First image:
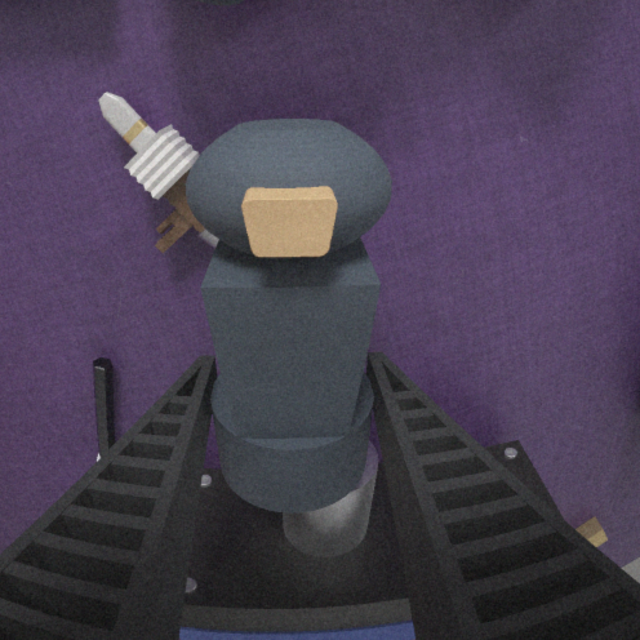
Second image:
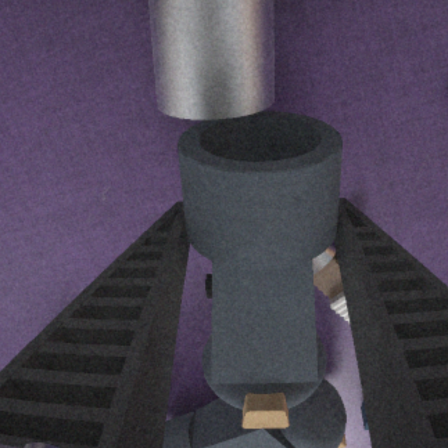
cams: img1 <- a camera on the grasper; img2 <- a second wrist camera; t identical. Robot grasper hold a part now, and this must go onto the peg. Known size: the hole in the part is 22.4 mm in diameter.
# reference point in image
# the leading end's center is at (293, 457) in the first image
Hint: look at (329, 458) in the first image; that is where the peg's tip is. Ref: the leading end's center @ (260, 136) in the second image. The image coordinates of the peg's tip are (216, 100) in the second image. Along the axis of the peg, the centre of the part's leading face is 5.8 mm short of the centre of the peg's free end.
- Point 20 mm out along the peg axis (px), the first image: (332, 394)
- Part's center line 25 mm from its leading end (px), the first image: (291, 366)
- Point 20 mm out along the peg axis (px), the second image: (221, 194)
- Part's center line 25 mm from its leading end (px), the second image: (262, 249)
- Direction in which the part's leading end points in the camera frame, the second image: [-0.02, -0.88, -0.48]
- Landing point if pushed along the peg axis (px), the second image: (259, 106)
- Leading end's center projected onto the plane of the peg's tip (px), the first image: (293, 474)
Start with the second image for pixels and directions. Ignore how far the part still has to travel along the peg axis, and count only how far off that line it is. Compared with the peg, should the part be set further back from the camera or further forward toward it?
Further back
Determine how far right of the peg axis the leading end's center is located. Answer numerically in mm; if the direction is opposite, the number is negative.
8
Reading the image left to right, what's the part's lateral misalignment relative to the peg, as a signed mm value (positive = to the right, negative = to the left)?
+8 mm
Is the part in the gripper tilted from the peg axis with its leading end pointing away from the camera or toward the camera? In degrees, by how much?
0 degrees
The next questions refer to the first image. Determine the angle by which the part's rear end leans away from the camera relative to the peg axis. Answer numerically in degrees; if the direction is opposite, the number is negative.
0
